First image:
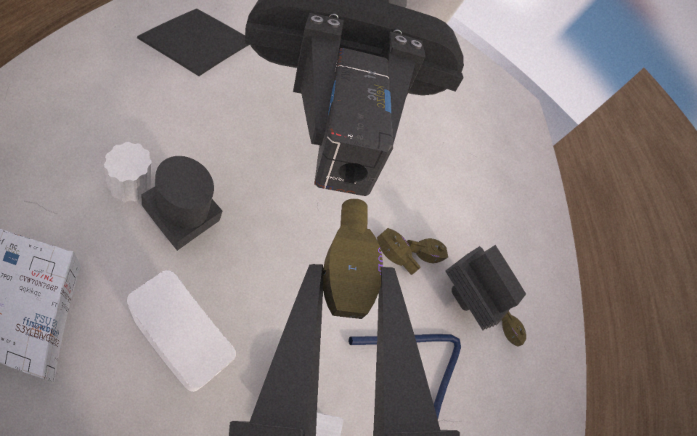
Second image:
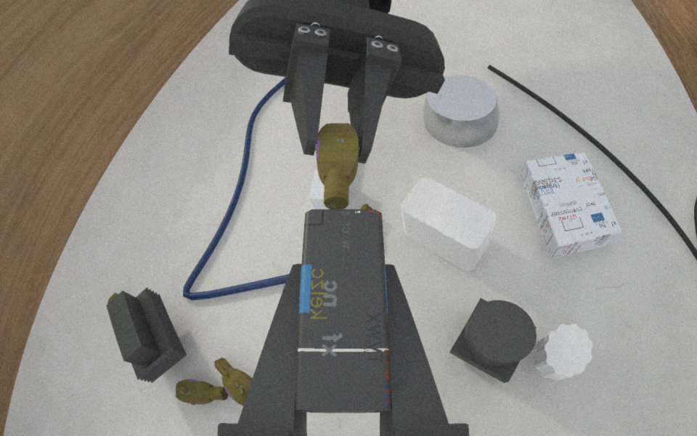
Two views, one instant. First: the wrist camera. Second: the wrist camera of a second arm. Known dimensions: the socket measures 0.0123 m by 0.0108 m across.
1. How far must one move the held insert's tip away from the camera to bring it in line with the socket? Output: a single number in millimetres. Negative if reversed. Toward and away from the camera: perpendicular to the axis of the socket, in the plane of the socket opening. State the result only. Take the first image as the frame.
-1.9

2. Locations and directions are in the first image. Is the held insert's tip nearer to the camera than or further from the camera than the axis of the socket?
Further
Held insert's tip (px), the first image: [354, 205]
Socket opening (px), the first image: [352, 172]
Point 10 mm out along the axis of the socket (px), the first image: [351, 194]
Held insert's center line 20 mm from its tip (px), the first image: [352, 255]
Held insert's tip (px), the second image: [336, 203]
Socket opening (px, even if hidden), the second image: [340, 233]
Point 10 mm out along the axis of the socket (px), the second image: [340, 209]
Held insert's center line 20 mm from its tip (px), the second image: [337, 162]
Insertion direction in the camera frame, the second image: [0.00, 0.84, -0.54]
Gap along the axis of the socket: 13.6 mm
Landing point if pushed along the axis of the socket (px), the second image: [335, 235]
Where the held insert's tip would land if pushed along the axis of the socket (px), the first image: [356, 176]

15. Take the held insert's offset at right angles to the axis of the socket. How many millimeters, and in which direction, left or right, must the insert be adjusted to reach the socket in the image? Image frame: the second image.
1.7 mm, right

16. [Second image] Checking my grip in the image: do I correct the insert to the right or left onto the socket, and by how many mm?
Right, 1.7 mm
